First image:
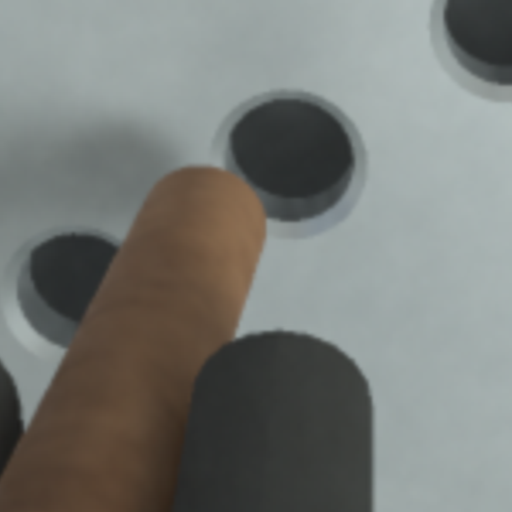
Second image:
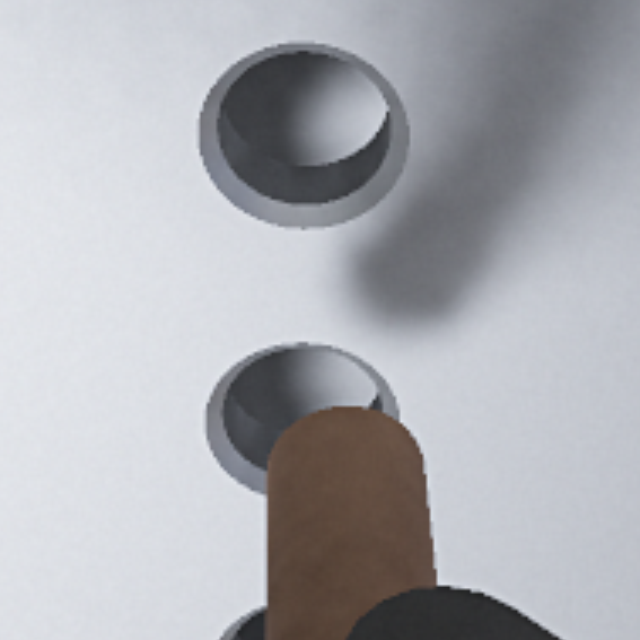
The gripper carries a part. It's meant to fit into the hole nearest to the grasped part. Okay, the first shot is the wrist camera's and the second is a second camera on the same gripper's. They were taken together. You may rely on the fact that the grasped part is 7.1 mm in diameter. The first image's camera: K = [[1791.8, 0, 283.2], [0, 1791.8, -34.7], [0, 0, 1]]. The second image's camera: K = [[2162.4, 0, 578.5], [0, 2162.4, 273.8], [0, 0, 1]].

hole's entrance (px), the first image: [288, 165]
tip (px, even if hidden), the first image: [205, 219]
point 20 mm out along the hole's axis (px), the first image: [262, 308]
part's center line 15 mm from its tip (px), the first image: [156, 338]
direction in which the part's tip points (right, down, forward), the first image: [0.12, -0.24, 0.96]
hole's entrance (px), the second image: [302, 424]
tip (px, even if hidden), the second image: [345, 461]
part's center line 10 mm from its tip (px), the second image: [352, 597]
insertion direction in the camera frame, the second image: [-0.09, -0.52, 0.85]
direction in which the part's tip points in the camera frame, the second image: [-0.12, -0.48, 0.87]
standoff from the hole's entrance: 8 mm
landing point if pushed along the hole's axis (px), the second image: [345, 364]
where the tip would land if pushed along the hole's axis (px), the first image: [220, 169]
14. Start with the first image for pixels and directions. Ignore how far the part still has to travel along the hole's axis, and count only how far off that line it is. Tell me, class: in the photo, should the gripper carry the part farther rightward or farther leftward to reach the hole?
It should carry it farther rightward.
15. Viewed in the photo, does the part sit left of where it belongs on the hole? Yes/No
Yes
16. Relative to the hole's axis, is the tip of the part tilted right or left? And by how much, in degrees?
2.9° right
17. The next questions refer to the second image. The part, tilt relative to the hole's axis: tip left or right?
left
